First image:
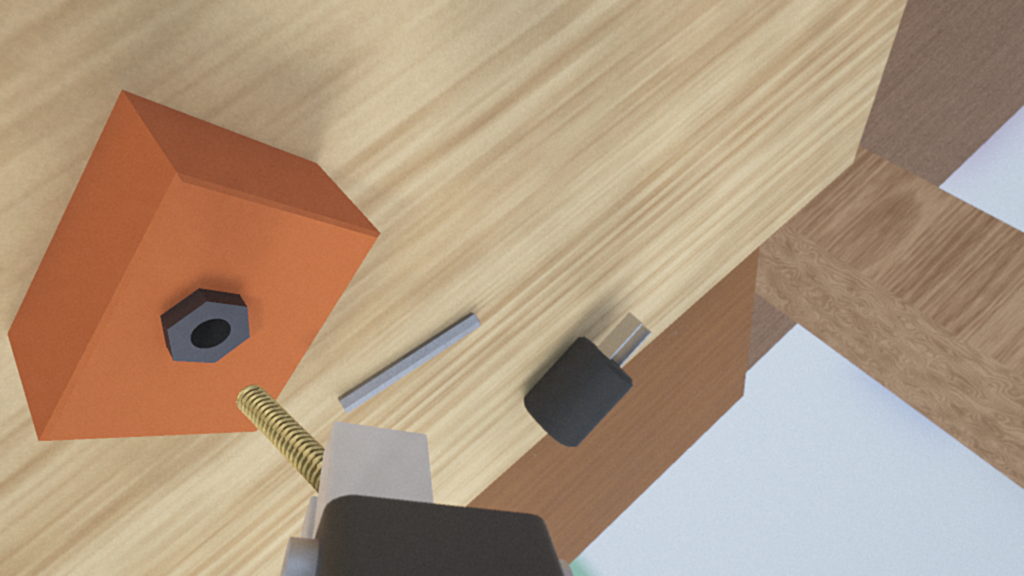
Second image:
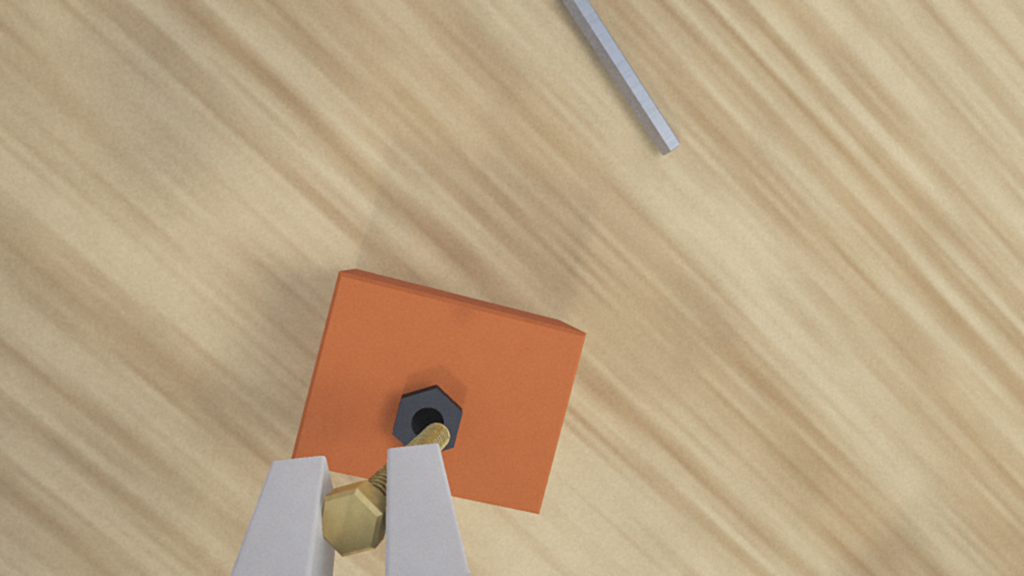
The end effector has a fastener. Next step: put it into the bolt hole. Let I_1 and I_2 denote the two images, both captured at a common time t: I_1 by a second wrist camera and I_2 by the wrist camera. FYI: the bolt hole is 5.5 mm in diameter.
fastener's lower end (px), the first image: [249, 396]
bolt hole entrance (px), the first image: [211, 333]
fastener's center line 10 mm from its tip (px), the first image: [285, 433]
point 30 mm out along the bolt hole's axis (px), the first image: [302, 495]
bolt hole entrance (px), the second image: [427, 423]
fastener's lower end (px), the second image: [437, 435]
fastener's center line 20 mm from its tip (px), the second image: [392, 480]
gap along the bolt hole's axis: 11.8 mm
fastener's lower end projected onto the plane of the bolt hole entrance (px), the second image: [436, 415]
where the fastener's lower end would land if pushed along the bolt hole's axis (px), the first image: [218, 340]

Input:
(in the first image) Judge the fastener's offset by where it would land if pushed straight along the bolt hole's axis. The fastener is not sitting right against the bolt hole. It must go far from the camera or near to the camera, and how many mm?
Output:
Near to the camera, by 2.0 mm.

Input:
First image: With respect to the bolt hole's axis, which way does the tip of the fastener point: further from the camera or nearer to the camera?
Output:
further

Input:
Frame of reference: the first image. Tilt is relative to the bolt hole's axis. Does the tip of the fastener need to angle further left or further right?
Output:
Further right
